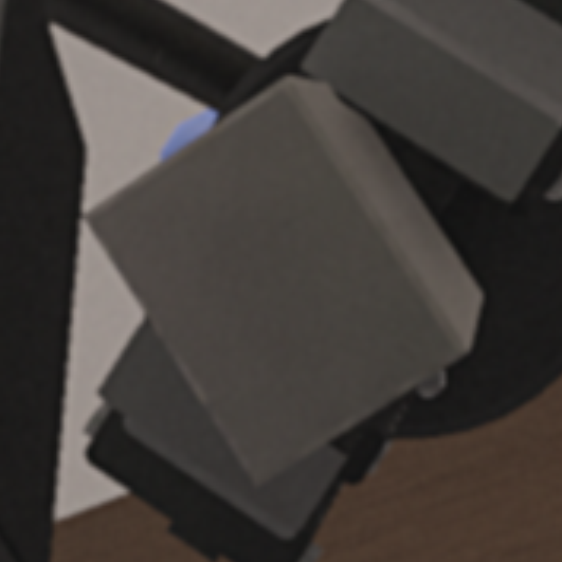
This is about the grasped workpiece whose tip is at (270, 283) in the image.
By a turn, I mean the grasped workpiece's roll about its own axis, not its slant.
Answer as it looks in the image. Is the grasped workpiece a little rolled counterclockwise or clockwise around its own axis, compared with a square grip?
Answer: clockwise
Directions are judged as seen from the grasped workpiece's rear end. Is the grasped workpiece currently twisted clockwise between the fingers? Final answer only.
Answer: no
